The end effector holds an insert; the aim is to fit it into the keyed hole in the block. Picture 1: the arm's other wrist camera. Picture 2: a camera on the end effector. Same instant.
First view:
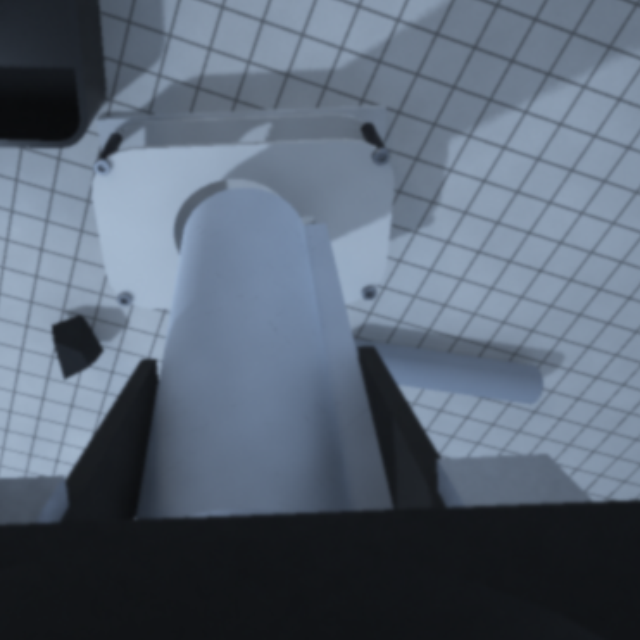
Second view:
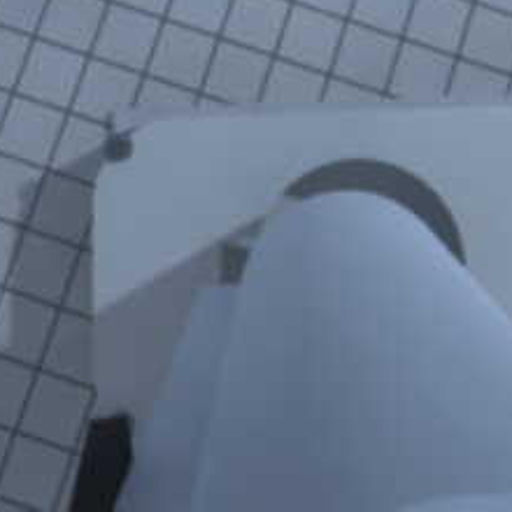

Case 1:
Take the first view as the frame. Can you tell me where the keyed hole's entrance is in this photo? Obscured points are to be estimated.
(234, 235)
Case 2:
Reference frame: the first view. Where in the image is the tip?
(244, 241)
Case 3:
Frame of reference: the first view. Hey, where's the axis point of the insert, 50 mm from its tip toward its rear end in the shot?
(244, 336)
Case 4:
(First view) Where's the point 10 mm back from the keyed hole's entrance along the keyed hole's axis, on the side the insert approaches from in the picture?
(234, 249)
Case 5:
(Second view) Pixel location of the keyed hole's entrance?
(359, 267)
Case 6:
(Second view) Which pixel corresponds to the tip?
(347, 300)
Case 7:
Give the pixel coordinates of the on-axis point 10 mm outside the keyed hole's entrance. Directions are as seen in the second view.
(364, 279)
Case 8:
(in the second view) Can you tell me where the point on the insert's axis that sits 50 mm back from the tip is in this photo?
(374, 403)
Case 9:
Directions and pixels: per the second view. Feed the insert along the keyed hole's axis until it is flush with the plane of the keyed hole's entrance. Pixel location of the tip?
(343, 286)
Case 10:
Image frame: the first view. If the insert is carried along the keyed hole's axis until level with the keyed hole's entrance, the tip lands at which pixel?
(244, 226)
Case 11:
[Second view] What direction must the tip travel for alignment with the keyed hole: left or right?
right
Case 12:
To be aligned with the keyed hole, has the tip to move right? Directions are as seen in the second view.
yes
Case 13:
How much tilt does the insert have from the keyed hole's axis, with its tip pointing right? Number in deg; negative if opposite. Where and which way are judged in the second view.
0
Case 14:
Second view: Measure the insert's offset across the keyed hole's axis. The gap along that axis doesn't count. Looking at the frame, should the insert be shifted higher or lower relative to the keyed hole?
Higher
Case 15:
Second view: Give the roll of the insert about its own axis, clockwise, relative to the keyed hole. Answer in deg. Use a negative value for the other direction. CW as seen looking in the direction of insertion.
-3
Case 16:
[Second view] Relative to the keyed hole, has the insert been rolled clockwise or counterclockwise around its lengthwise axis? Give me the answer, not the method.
counterclockwise
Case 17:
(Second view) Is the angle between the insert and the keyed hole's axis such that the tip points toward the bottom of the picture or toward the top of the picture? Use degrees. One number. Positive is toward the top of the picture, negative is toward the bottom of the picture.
0
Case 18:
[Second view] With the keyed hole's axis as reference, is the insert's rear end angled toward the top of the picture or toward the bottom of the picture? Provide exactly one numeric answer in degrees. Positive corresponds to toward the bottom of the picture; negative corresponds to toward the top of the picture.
0
